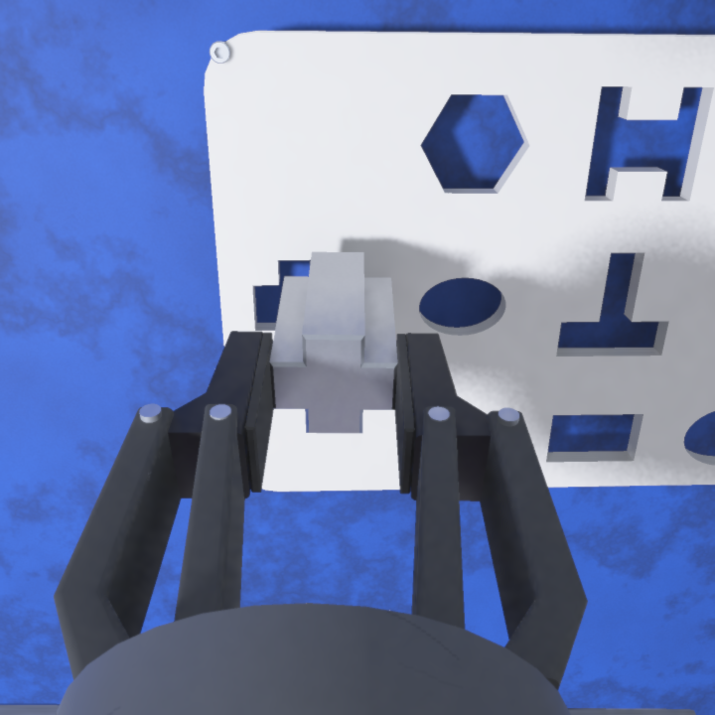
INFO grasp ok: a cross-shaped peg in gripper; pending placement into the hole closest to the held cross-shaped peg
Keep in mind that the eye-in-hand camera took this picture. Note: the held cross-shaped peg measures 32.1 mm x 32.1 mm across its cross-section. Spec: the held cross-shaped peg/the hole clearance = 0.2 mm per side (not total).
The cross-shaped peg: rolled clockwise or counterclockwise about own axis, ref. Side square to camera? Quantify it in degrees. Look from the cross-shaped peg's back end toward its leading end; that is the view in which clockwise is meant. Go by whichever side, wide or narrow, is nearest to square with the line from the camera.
counterclockwise, 2.5°
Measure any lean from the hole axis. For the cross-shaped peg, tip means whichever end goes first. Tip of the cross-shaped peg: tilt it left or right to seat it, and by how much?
Left by 1.9°
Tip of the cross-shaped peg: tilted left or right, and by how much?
Right by 1.9°
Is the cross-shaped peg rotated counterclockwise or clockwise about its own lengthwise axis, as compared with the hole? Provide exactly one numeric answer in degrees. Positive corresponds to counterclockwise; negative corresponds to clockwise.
0.0
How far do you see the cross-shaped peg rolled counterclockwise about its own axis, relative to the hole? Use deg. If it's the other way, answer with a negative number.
0.0
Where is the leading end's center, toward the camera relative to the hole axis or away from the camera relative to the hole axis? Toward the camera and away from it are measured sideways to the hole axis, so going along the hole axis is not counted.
toward
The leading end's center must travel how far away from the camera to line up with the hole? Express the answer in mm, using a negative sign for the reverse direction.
+8
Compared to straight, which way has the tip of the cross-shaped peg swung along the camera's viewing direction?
Toward the camera
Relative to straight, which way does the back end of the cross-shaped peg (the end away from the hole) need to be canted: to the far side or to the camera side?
Camera side
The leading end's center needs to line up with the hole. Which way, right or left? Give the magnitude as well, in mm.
left, 11 mm
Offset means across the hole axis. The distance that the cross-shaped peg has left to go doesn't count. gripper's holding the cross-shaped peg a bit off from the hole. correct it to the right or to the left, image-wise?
to the left
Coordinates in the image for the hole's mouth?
(304, 308)
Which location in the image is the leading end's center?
(338, 297)
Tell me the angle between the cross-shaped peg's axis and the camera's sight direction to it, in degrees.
30.9°
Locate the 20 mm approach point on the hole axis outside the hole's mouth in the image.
(302, 332)
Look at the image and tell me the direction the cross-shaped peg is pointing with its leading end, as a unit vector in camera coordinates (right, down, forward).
[0.00, -0.58, 0.81]
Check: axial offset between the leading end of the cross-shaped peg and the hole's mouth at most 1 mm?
no
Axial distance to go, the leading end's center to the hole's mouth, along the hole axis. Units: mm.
10 mm
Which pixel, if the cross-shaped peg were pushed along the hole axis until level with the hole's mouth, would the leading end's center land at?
(337, 285)
